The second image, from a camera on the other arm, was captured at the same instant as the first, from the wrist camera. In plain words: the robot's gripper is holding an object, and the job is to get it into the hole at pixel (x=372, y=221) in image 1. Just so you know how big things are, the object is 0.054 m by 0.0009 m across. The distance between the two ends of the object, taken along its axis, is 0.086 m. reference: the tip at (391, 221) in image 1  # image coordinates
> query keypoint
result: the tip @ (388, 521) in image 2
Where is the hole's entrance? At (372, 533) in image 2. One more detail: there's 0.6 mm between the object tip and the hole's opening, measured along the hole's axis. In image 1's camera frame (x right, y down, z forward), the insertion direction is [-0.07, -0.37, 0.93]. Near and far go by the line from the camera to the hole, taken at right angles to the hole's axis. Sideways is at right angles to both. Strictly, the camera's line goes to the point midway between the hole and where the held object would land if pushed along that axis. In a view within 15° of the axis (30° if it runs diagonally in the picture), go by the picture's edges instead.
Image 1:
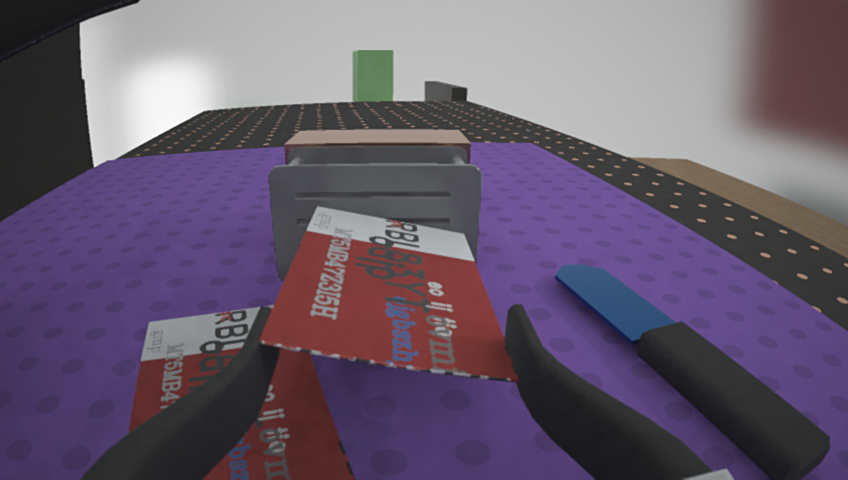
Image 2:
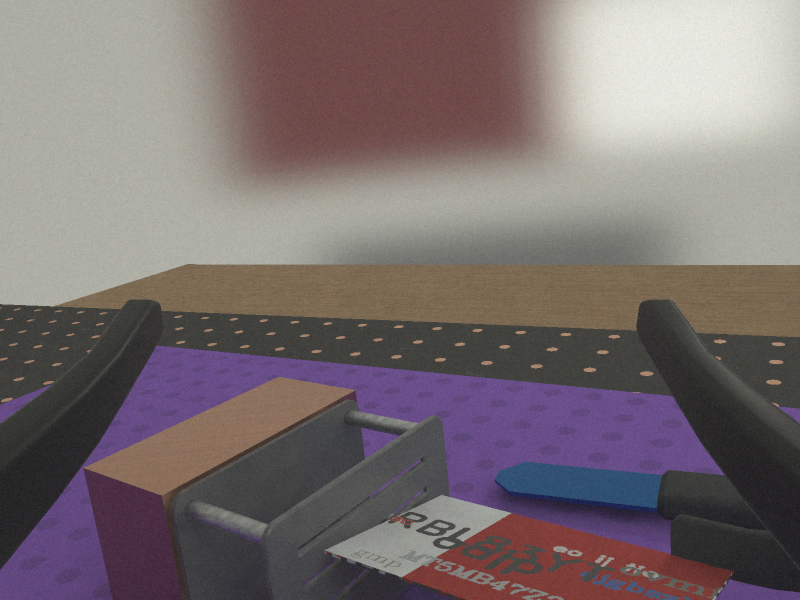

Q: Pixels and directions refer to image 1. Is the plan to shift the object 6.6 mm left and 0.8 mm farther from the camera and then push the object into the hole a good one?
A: Not yet. Twist the object 12° counterclockwise, as seen from its rear end. Then make that move, and slide it straight in.
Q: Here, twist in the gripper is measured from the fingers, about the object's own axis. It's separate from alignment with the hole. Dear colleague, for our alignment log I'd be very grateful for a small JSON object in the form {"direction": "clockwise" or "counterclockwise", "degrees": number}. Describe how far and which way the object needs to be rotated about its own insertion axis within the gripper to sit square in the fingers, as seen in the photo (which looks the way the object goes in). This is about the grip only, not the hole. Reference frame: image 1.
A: {"direction": "counterclockwise", "degrees": 12}
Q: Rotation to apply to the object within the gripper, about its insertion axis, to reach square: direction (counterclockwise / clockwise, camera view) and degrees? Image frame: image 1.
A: counterclockwise, 12°
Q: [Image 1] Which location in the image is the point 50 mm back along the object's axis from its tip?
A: (391, 284)
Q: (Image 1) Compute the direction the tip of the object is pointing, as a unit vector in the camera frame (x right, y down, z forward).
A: [-0.07, -0.37, 0.93]
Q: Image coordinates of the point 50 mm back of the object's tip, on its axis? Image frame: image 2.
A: (550, 569)
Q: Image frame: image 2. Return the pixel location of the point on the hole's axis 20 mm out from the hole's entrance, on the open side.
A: (432, 552)
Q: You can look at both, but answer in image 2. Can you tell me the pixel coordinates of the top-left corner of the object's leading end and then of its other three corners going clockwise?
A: (327, 548), (438, 496), (438, 498), (327, 551)
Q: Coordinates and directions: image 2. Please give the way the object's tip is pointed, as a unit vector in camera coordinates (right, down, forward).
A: [-0.80, -0.06, 0.59]
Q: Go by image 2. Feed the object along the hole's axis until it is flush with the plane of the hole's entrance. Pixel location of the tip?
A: (386, 520)
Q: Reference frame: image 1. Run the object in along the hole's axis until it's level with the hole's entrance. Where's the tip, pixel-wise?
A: (391, 220)
